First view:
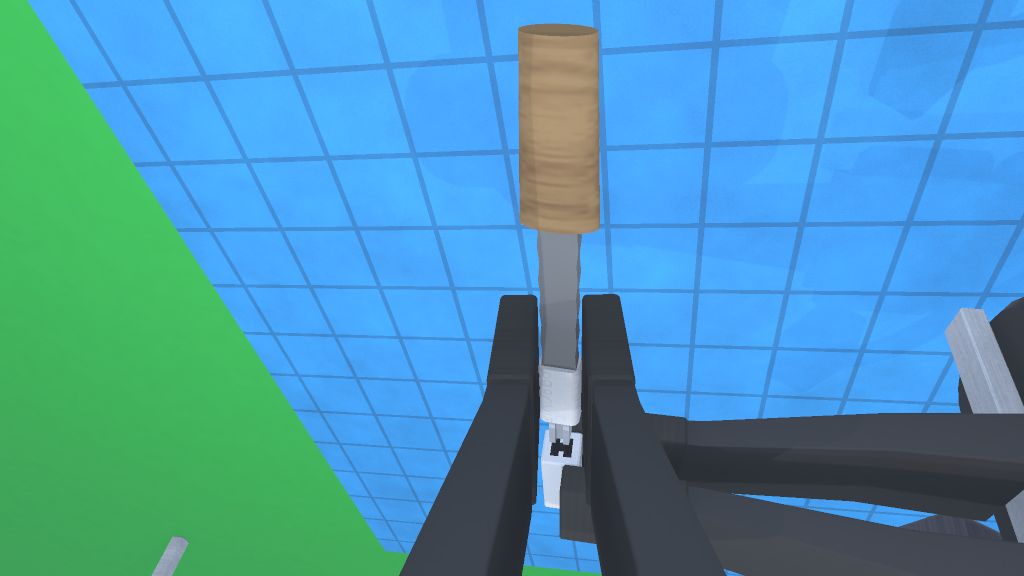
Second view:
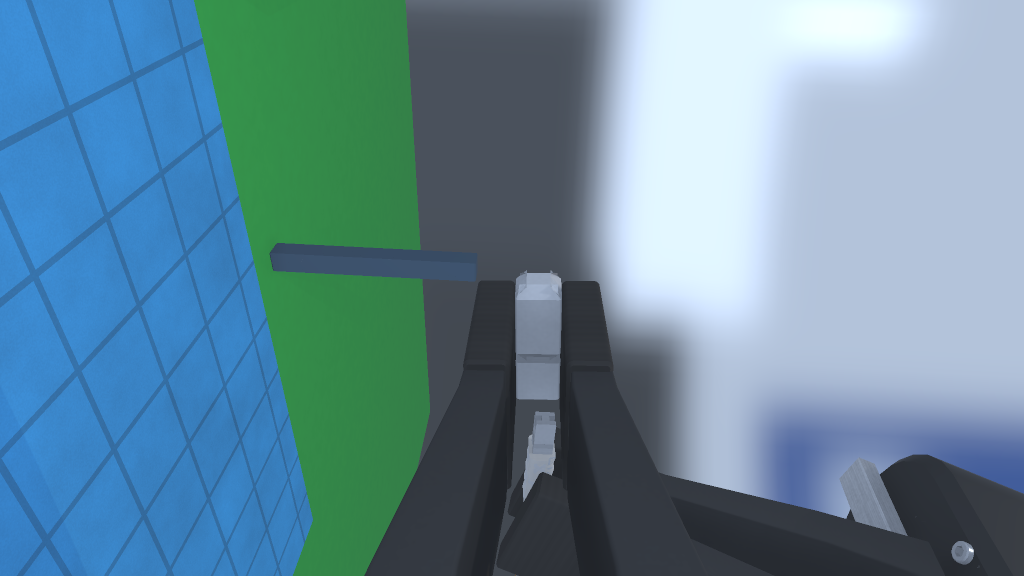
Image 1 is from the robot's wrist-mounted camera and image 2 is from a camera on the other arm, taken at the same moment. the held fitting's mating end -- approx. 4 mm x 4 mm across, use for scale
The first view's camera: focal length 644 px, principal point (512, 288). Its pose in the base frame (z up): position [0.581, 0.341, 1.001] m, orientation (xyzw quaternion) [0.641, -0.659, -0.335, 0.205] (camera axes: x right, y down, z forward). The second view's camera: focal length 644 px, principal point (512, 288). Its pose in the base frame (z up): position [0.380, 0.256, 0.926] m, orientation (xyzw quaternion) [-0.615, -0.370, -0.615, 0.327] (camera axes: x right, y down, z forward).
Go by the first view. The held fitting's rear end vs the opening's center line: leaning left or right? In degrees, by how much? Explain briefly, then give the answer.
Tip at (560, 435)
50 mm back along its center line: (559, 242)
If it were straight, that would be at (553, 262)
The difference has a component of 6.4 px right
At about 6.74 px/mm, that's 6.4 / 6.74 = 0.9 mm
Its rear end leans asin(0.9 / 50) = 1° that way, so its tip points left
Answer: right, 1 degree
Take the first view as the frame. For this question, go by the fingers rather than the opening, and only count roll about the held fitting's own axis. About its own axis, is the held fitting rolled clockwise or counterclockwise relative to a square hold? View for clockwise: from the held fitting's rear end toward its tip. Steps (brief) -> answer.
Across its tip, its midline runs from (551, 434) to (570, 437)
Square in the fingers, that would run from (551, 435) to (570, 435)
So it's rolled about 11° clockwise
Answer: clockwise
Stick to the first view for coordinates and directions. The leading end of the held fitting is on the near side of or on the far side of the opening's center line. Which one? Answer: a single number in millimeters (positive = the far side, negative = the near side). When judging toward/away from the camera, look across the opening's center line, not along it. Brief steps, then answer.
The first view: tip at (560, 435), opening at (561, 446)
The second view: tip at (545, 418), opening at (537, 387)
Let g be the gap along the axis, d the offset away from the first view's camera, and s the offset to the right in the first view
s ≈ -0.1 mm
In the first view it looks 2.2 mm out along the axis: 0.48 g + 0.88 d = 2.2
In the second view it looks 6.0 mm out along the axis: 0.79 g - 0.09 d + 0.61 s = 6.0
Solving: g = 7.5 mm, d = -1.6 mm
Answer: -1.6
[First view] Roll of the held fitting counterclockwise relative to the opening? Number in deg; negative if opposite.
-4
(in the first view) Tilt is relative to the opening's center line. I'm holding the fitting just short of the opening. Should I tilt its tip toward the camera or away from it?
Away from the camera.
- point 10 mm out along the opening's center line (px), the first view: (560, 422)
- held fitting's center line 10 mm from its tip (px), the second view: (540, 455)
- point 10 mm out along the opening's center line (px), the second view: (537, 426)
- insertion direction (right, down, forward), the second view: [-0.01, -0.87, -0.49]
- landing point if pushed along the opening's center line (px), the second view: (546, 388)
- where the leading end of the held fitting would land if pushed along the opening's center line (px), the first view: (561, 453)
